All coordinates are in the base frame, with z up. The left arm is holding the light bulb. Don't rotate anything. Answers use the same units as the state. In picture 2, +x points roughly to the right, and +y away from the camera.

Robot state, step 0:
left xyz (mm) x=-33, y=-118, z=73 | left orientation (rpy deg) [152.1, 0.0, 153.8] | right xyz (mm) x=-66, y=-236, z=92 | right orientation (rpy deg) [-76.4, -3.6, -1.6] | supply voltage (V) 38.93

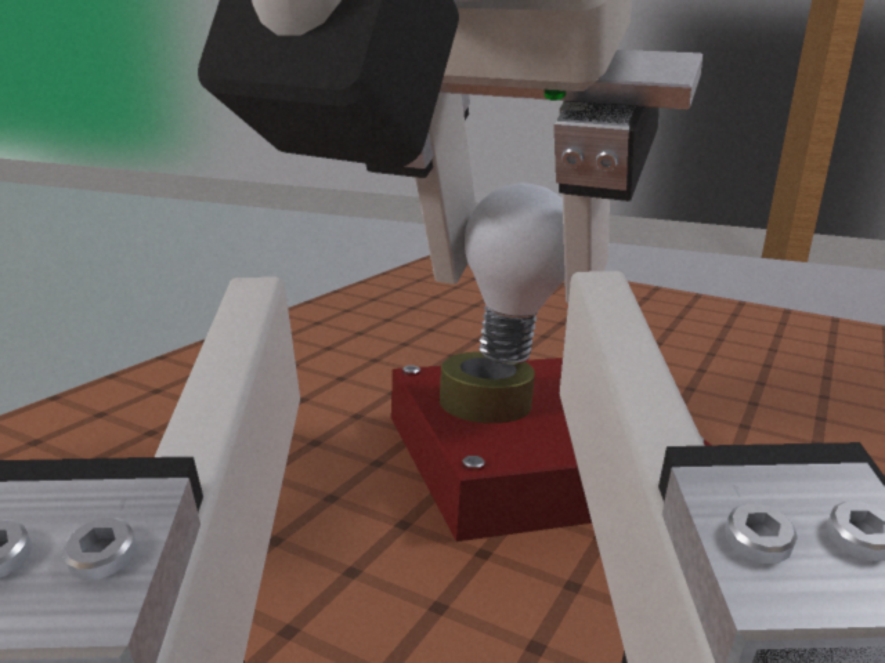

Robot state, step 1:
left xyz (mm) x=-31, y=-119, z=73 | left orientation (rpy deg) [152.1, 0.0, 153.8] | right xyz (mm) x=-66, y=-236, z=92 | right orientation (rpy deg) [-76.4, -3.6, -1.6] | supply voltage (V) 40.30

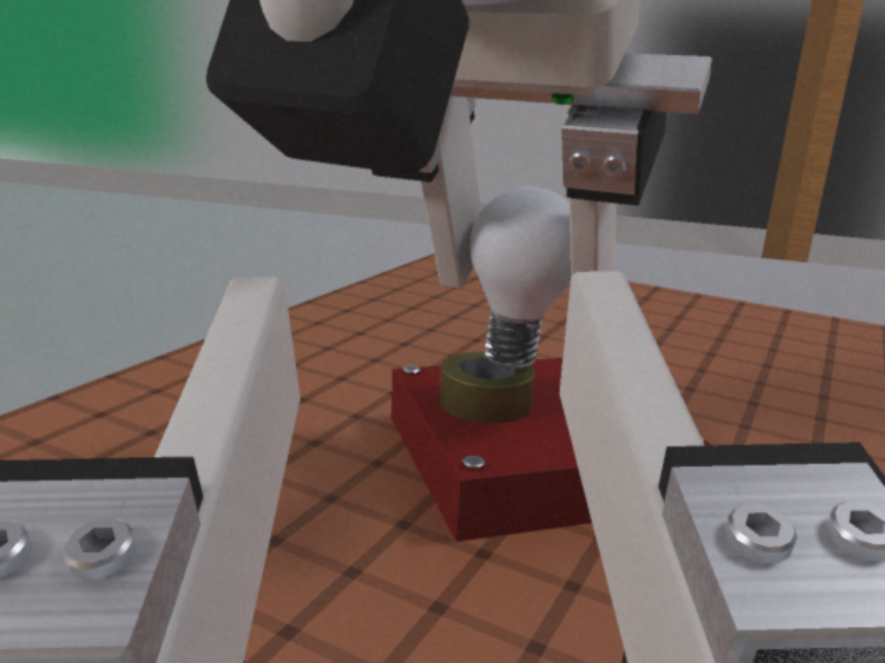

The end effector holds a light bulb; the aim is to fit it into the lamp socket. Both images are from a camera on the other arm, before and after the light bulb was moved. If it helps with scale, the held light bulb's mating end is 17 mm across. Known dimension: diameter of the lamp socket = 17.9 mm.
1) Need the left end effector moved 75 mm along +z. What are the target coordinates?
x=-31, y=-119, z=148
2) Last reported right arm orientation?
[-76.4, -3.6, -1.6]
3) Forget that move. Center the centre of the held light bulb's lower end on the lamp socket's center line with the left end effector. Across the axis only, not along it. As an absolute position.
x=-38, y=-122, z=73
